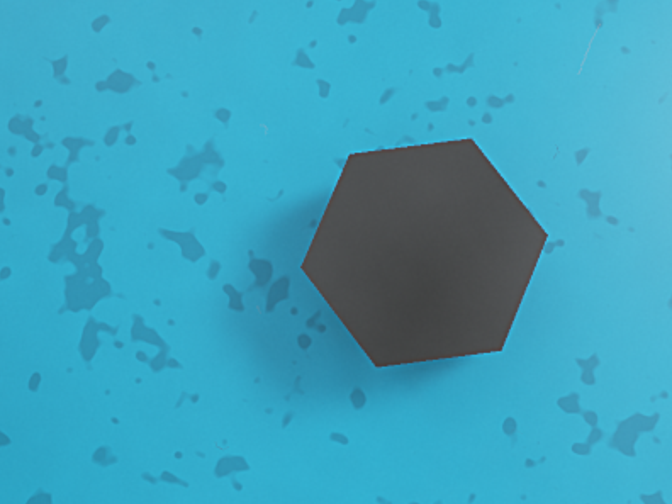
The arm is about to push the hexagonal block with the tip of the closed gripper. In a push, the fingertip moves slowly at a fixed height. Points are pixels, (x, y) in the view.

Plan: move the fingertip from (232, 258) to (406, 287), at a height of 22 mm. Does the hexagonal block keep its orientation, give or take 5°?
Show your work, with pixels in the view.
In the view, it goes mostly right.
The center of mass is at (423, 257). Projected to the push's height, it's at (424, 253).
The push's line passes below the center of mass.
Pushing right, below the center of mass, turns it counterclockwise.
Answer: No.
